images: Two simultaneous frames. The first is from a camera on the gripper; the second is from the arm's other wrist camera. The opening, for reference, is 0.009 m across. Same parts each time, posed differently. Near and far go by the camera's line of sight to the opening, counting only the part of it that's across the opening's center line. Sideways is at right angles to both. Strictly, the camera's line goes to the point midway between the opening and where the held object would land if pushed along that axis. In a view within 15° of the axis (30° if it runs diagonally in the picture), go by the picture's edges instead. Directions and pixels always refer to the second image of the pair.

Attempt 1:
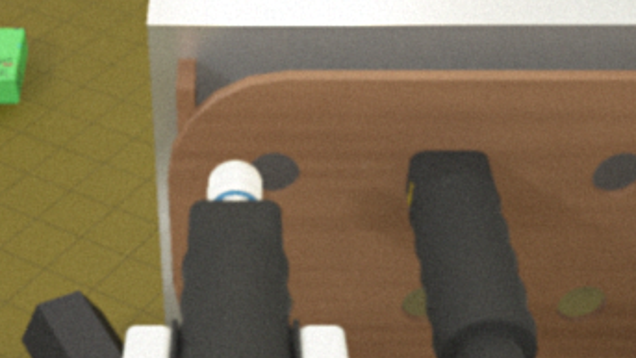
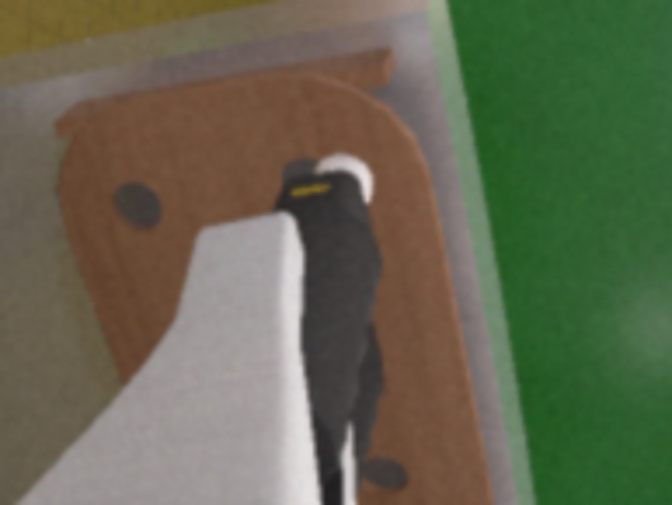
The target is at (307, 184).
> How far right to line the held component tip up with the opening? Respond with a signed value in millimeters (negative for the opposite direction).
-4.3
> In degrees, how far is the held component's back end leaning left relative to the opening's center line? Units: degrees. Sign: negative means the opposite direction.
-2
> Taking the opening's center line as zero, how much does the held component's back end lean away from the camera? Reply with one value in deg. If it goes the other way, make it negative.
-1
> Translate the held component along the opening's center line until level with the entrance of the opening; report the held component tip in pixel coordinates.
(361, 136)

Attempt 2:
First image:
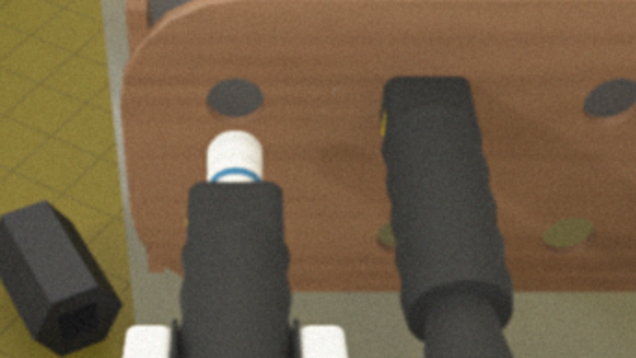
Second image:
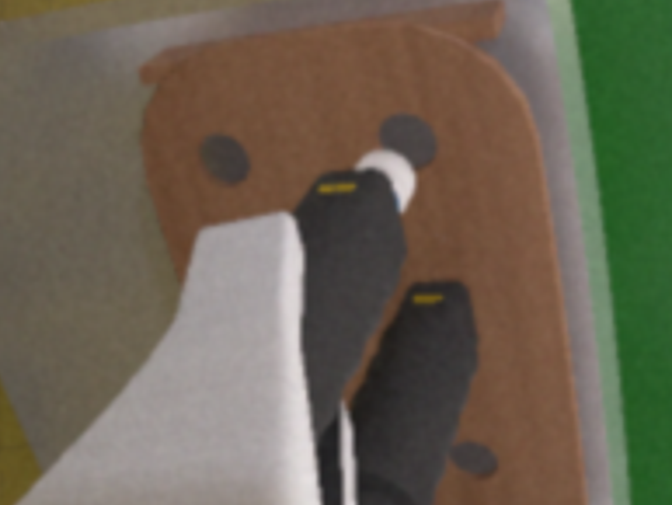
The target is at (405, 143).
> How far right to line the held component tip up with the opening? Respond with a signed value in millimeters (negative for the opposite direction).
0.0
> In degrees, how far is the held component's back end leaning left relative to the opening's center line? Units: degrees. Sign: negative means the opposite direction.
0
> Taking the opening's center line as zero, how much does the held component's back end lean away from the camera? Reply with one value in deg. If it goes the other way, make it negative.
0
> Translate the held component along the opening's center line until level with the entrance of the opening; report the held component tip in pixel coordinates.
(405, 143)

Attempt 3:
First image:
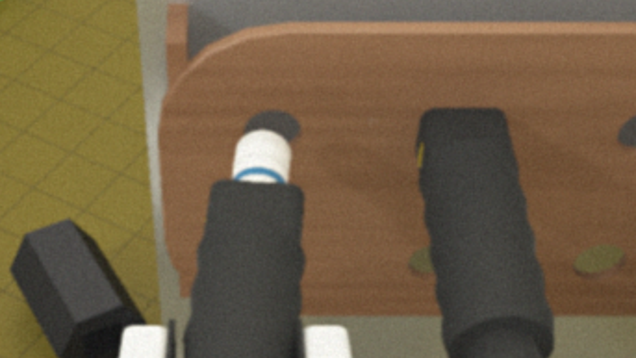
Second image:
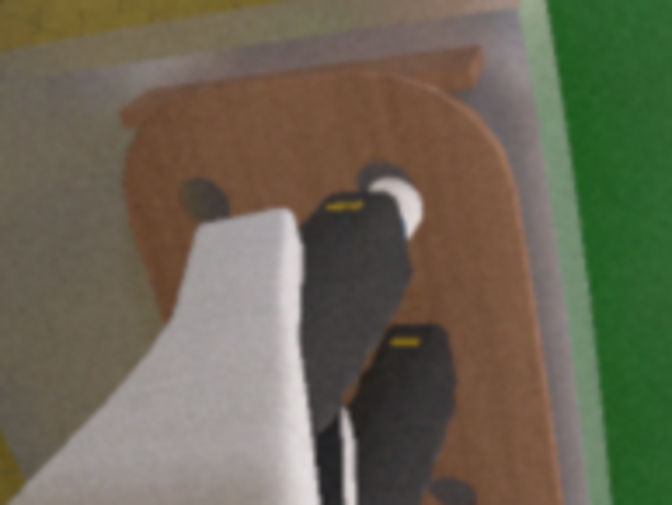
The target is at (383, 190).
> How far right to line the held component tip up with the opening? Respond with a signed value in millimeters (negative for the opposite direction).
-2.2
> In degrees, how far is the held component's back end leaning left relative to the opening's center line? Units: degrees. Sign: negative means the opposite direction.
4
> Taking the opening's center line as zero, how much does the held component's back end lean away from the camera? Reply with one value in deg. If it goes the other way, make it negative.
-4
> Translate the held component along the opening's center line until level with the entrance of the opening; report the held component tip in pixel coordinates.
(408, 177)

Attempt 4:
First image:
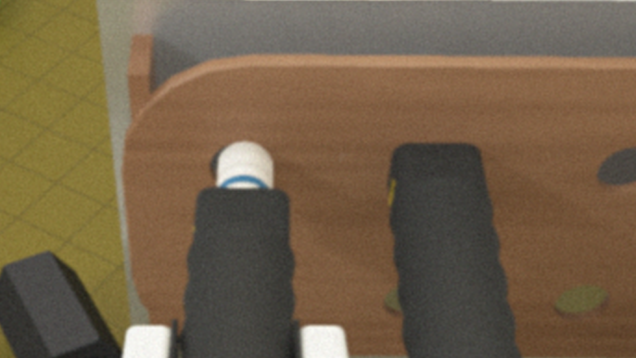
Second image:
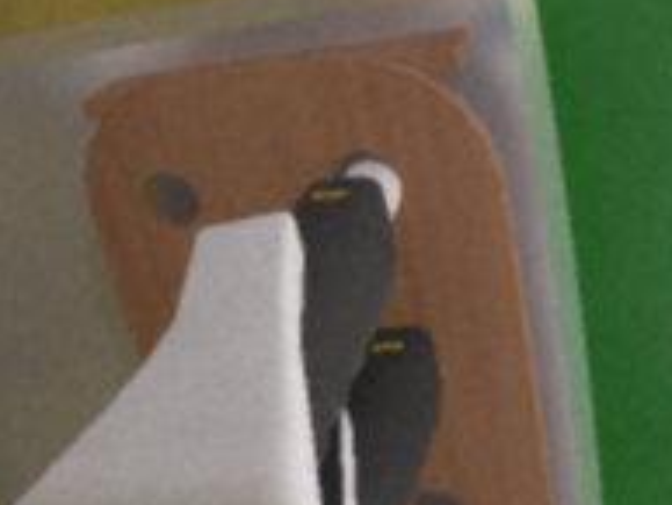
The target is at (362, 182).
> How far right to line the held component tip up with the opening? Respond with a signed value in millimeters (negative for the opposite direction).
-1.4
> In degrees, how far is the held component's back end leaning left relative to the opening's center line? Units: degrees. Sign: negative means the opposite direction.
-1
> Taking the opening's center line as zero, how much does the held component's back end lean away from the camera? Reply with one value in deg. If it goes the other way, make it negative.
-2
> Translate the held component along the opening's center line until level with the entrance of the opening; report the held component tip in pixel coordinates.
(372, 187)

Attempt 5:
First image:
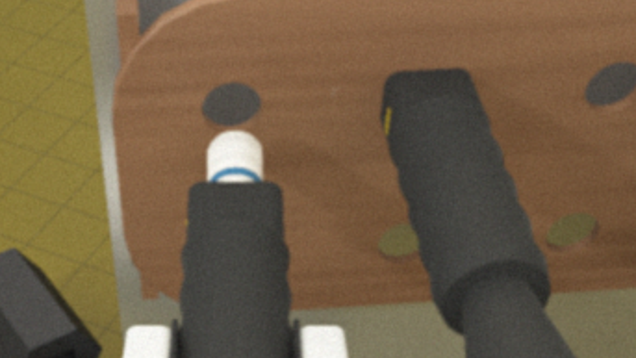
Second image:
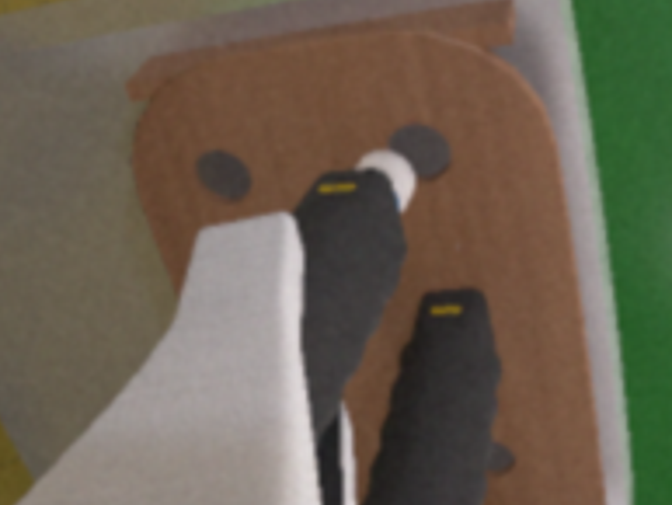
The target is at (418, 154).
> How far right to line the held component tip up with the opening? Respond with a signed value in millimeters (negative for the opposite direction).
3.2
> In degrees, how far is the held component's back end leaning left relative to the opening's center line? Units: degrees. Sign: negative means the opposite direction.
6
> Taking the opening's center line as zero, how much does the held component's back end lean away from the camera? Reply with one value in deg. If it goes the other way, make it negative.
-3
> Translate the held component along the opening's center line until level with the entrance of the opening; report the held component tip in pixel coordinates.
(392, 157)
